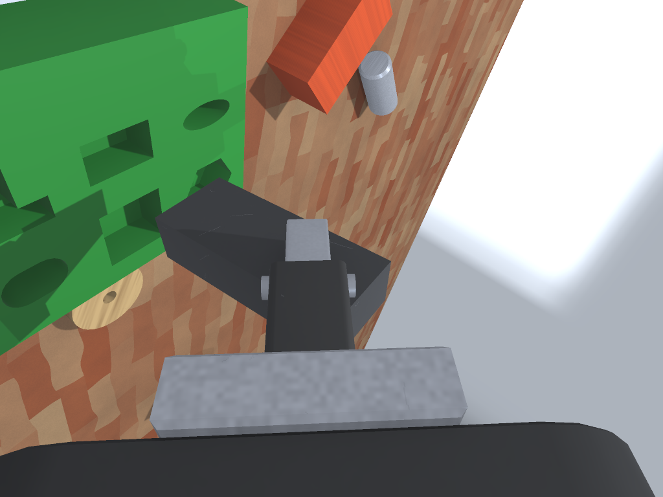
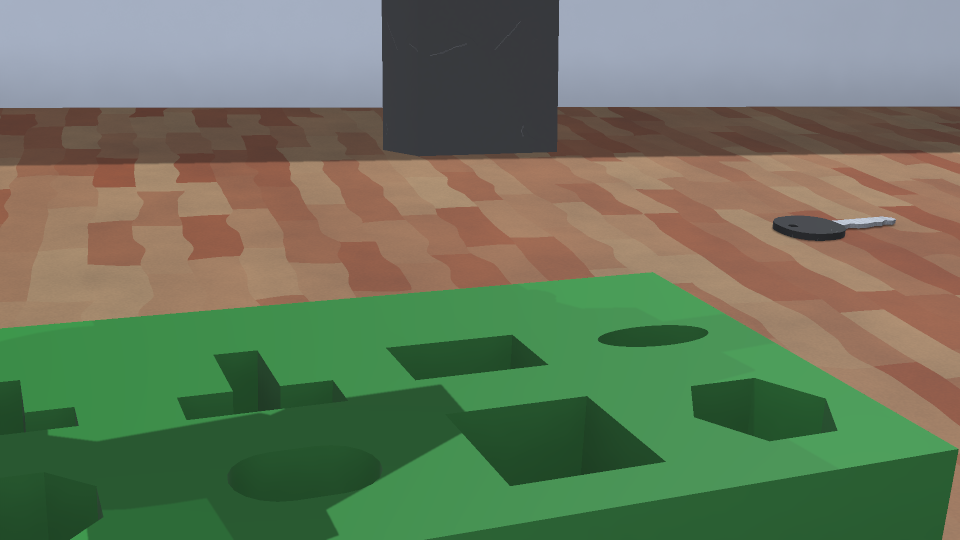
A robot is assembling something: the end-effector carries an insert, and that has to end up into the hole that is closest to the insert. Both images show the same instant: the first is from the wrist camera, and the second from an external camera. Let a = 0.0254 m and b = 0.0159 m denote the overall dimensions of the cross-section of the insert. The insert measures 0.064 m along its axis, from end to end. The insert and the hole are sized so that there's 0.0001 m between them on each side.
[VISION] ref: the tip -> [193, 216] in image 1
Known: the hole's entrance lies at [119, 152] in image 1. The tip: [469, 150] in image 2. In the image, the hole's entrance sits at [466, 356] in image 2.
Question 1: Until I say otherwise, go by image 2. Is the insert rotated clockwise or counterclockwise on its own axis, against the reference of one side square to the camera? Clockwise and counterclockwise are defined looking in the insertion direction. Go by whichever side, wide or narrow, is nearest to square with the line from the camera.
counterclockwise
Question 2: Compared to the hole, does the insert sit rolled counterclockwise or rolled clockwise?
counterclockwise
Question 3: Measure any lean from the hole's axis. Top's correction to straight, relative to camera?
8° toward the camera.
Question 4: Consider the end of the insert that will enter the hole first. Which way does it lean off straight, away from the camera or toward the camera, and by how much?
Toward the camera, 8°
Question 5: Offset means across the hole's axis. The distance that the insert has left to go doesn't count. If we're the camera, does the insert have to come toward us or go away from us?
away from us
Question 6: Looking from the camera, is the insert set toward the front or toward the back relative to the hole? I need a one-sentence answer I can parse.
It is set toward the front.
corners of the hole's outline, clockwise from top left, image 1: [79, 146], [148, 119], [153, 157], [90, 186]
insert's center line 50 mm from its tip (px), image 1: [320, 286]
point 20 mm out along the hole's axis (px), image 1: [158, 180]
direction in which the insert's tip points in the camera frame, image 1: [-0.81, -0.41, 0.41]
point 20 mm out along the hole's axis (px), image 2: [471, 251]
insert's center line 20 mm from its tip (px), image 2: [469, 31]
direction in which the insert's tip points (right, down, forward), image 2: [0.00, 0.98, 0.17]
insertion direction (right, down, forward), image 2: [-0.05, 0.95, 0.31]
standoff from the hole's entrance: 39 mm
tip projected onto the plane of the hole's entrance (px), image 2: [459, 361]
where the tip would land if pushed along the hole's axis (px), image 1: [115, 160]
